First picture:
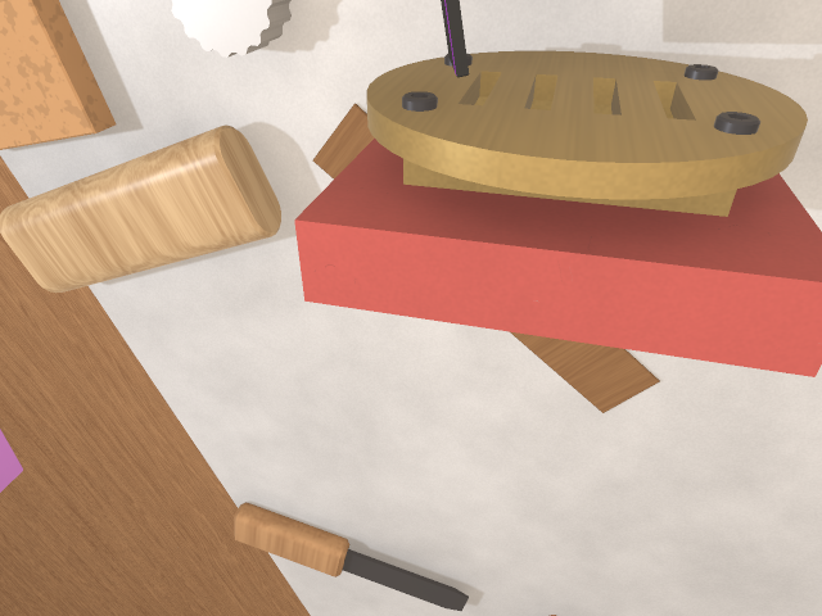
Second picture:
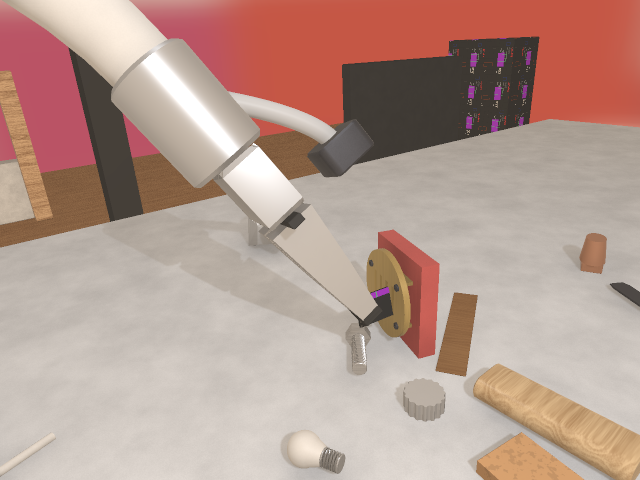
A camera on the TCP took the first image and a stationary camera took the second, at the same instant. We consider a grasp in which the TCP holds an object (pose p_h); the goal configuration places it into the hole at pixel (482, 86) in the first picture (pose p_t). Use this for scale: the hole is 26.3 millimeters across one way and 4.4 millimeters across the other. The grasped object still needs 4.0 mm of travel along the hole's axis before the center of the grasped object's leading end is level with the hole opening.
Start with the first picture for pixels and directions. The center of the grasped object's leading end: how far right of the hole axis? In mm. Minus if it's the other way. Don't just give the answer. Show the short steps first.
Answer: Leading end at (458, 66), hole at (482, 86)
Gap along the axis ≈ 4.0 mm
Pushed straight in, it lands at (457, 89)
Its miss has a component of 24.4 px left
Scale that way ≈ 5.33 px/mm
Offset = 24.4 / 5.33 = 4.6 mm
Answer: -4.6

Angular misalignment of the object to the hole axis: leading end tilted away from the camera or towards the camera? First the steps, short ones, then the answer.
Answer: If it were straight, the object would be seen about 79° from end-on
It's seen about 82° from end-on
Its rear end leans 82 - 79 = 3° away from the camera, so its leading end points towards the camera
Answer: Towards

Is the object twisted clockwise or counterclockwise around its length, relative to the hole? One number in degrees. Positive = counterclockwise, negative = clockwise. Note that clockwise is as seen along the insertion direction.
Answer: +15

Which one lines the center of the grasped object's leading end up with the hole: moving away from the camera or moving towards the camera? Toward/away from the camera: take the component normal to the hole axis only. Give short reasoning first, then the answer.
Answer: The first picture: leading end at (458, 66), hole at (482, 86)
The second picture: leading end at (390, 300), hole at (392, 300)
Let g be the gap along the axis, d the offset away from the first picture's camera, and s the offset to the right in the first picture
s ≈ -4.6 mm
In the first picture it looks 3.3 mm out along the axis: 0.97 g + 0.23 d = 3.3
In the second picture it looks -0.6 mm across the axis (down is positive): 0.91 d - 0.41 s = -0.6
Solving: g = 4.0 mm, d = -2.7 mm
Answer: Away

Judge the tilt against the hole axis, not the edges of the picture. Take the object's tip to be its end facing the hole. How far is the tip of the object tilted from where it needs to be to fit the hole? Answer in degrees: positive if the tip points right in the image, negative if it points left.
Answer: +11°

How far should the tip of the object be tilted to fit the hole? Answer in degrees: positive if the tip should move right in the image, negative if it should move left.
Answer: -11°

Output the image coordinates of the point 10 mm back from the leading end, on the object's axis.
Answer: (449, 5)

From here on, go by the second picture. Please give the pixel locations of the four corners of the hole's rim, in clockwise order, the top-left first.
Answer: (391, 285), (393, 287), (393, 315), (391, 313)

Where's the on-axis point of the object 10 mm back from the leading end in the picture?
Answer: (380, 304)

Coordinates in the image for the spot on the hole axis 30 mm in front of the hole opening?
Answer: (358, 308)

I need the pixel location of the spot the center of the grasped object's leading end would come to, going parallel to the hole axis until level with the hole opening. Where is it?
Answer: (394, 299)
